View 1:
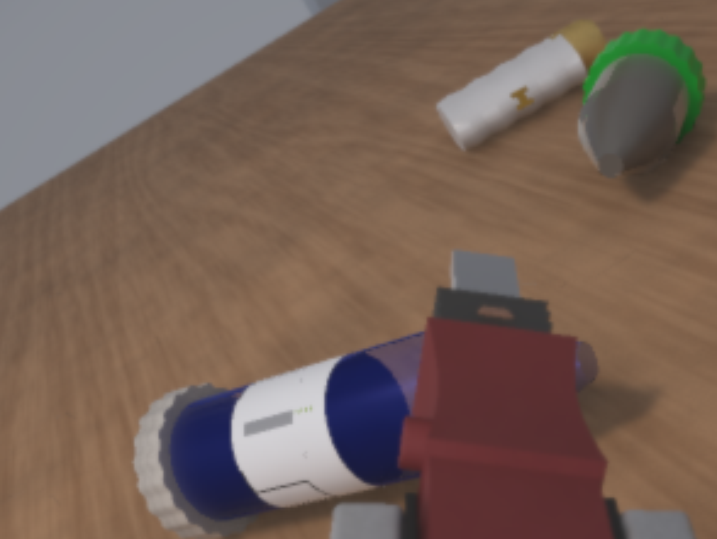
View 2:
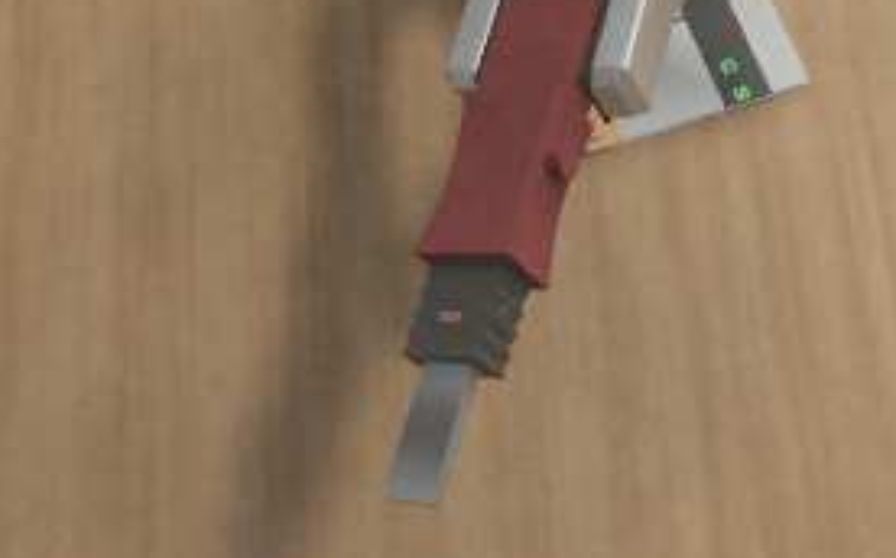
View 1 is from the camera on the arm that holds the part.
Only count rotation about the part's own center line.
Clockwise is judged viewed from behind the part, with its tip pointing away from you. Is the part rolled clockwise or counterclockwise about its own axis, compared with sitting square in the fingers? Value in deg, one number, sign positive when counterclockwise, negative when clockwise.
-7
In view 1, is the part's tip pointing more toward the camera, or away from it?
Away
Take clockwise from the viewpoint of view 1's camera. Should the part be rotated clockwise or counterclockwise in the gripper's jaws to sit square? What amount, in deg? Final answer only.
7° counterclockwise
